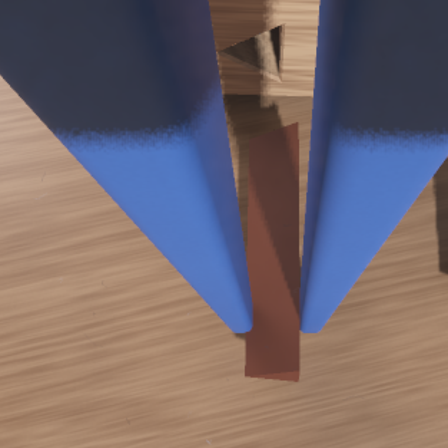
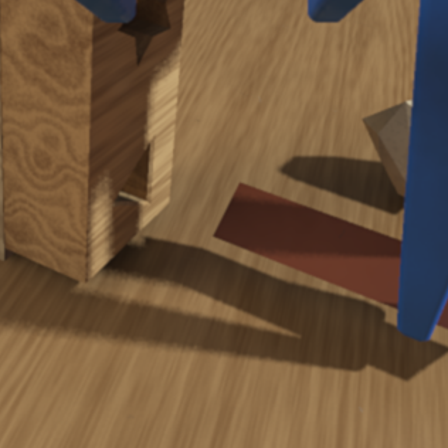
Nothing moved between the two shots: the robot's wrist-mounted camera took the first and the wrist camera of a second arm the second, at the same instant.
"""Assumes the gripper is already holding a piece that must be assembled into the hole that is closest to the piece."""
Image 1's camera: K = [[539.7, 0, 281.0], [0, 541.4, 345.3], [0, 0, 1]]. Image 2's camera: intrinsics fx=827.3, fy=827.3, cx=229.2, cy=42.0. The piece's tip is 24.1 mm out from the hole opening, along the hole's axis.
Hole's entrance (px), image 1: (260, 54)
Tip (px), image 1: (281, 139)
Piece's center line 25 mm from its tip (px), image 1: (281, 218)
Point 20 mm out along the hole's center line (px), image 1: (259, 114)
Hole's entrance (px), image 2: (139, 181)
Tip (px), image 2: (229, 216)
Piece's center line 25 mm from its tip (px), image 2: (317, 249)
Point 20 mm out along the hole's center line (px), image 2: (205, 206)
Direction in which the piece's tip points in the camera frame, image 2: [-0.89, -0.26, 0.37]
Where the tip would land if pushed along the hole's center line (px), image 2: (151, 186)
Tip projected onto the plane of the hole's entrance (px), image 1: (281, 68)
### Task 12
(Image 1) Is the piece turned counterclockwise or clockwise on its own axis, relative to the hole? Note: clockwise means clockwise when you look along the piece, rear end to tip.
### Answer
Counterclockwise
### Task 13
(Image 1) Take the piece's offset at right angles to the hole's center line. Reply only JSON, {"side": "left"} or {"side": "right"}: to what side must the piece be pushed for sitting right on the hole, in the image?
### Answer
{"side": "left"}
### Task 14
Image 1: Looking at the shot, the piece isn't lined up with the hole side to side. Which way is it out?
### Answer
Right
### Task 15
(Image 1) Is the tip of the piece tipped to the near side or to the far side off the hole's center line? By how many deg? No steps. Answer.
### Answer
0°
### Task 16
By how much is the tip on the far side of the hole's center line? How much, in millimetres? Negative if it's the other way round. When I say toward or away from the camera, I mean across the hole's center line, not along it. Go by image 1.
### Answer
5
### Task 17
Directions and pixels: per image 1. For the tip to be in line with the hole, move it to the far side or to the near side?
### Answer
Near side
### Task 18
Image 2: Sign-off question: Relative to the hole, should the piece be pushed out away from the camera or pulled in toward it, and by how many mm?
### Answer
In toward the camera, 8 mm
